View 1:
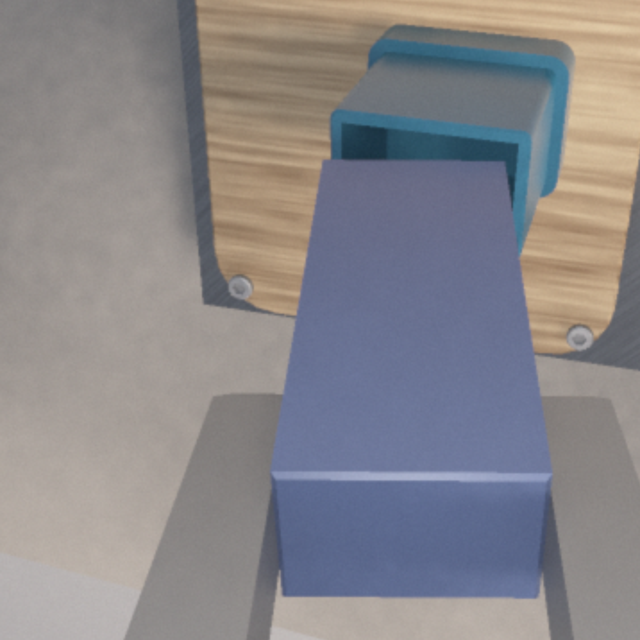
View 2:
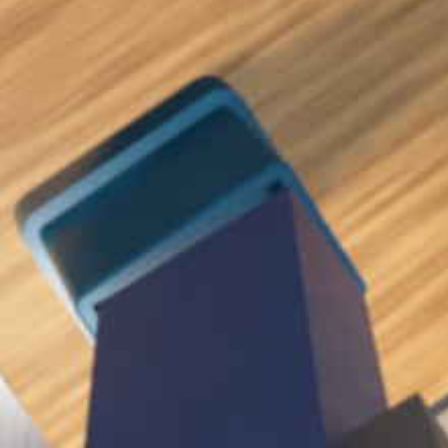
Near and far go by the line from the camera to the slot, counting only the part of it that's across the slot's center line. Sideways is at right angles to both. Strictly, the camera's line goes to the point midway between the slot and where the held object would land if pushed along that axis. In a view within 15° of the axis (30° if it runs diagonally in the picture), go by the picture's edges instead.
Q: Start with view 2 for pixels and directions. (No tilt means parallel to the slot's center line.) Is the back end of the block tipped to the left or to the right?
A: left
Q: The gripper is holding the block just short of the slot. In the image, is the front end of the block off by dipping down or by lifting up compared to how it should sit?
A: up
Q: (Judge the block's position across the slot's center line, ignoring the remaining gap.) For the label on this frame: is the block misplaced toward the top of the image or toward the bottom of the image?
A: Top
